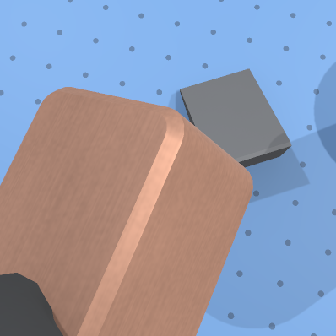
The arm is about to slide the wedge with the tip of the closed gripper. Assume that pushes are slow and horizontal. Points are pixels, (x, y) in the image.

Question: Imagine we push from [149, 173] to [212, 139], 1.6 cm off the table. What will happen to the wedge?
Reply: It slides along with almost no turn.
